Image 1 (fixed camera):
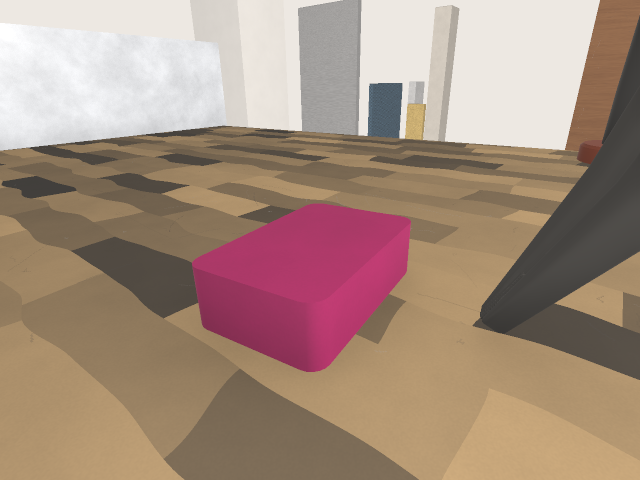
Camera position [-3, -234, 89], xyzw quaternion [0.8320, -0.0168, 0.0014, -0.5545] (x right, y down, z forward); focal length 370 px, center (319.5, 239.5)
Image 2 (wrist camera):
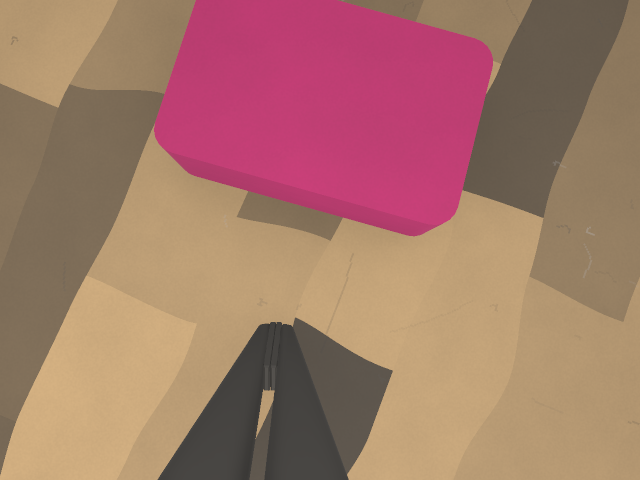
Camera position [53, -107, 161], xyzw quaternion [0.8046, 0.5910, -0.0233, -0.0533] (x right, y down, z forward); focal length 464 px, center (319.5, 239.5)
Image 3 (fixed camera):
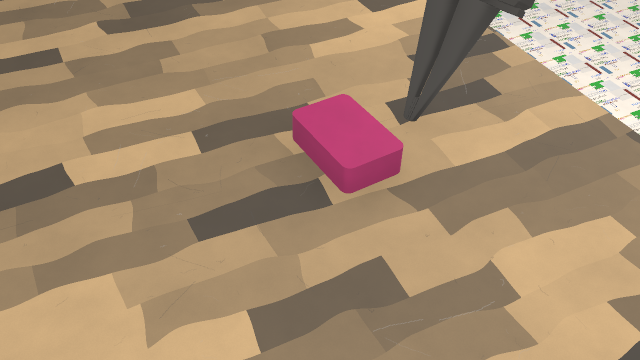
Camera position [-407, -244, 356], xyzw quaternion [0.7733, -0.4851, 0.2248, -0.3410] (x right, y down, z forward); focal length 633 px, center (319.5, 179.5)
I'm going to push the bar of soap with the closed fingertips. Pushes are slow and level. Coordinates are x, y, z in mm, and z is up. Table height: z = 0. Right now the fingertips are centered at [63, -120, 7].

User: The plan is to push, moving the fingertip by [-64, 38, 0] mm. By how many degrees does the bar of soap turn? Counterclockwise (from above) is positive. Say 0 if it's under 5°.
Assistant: 0

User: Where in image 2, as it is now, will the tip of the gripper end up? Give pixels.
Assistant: [326, 118]

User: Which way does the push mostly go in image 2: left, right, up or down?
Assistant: up

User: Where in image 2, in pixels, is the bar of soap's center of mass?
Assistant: [325, 111]
